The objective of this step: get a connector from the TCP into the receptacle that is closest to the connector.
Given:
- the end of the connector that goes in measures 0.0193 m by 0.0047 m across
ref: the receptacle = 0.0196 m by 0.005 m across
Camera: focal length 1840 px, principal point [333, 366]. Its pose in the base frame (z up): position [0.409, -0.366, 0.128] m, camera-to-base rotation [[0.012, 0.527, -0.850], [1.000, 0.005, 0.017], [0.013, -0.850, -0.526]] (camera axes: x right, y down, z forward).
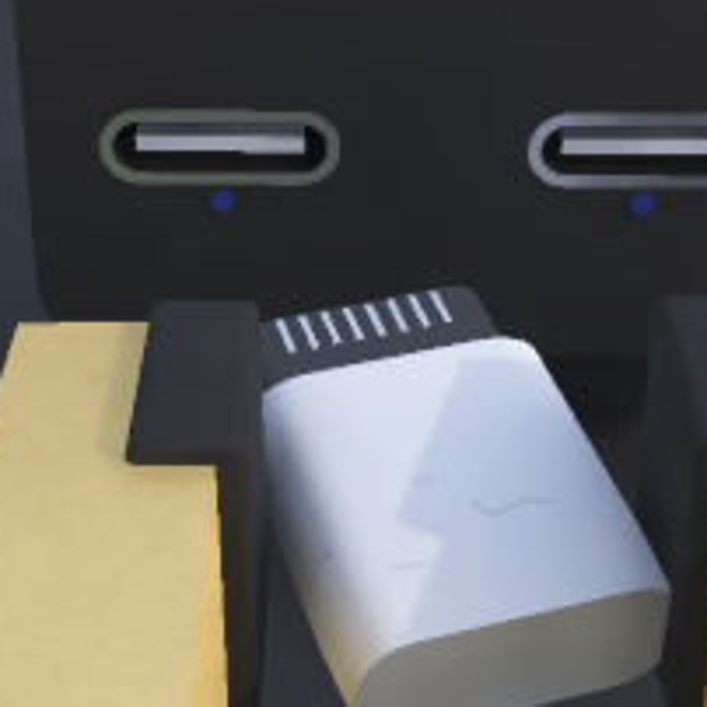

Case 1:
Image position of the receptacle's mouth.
[220, 147]
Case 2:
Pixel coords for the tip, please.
[353, 327]
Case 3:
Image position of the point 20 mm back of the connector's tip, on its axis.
[448, 520]
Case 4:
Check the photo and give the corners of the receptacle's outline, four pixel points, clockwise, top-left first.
[112, 121], [326, 123], [325, 173], [115, 172]
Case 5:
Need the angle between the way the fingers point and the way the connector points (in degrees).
22
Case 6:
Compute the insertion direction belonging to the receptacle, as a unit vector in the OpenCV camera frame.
[-0.01, -0.53, 0.85]
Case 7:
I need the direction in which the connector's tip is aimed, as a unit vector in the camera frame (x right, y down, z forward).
[-0.30, -0.64, 0.70]
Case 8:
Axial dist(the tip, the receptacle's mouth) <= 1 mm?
no
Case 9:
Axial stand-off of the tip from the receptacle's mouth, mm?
37.5 mm
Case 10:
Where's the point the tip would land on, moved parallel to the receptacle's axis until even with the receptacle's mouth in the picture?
[344, 115]
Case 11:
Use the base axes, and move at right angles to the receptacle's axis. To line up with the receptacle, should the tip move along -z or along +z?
-z
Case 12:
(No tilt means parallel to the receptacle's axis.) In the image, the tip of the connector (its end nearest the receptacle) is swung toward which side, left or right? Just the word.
left
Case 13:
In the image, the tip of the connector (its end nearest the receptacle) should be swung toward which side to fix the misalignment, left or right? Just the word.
right
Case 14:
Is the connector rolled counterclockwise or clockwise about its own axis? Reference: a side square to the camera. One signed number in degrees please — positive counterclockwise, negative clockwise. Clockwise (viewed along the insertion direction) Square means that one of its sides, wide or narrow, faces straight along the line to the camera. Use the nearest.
-21
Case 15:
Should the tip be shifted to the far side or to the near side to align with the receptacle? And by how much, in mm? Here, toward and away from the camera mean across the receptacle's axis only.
3.6 mm to the far side
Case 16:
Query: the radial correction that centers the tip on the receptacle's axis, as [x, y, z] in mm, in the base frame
[0.0, -11.3, -3.3]
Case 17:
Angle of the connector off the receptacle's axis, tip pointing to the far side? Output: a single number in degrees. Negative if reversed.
-10
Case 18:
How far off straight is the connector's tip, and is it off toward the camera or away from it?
10°, toward the camera
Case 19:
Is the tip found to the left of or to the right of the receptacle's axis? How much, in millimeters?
11.2 mm right
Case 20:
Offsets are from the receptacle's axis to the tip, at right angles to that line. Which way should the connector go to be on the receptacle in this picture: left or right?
left
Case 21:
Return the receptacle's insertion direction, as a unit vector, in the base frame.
[-1.00, 0.00, 0.00]
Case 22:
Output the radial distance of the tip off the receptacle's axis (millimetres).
11.7
